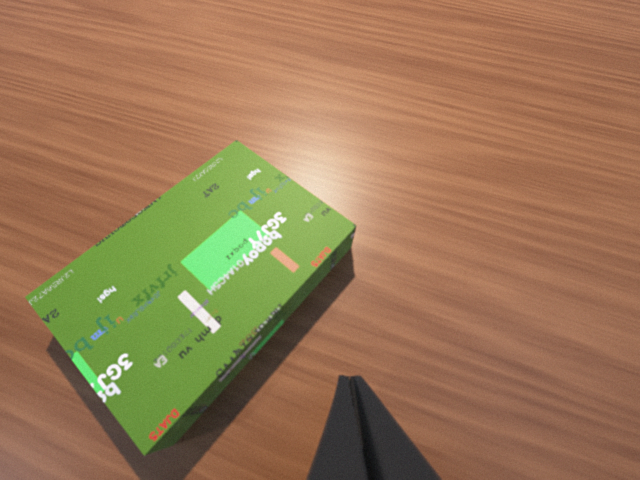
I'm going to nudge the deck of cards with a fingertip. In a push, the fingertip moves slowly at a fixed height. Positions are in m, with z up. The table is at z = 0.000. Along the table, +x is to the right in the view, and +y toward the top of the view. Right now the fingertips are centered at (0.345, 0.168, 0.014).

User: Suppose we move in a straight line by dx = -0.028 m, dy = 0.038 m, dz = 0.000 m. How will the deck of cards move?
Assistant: It slides, and turns counterclockwise by about 10° (seen from above).

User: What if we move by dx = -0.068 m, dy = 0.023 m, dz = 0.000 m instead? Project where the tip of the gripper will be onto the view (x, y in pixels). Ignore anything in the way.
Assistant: (144, 315)
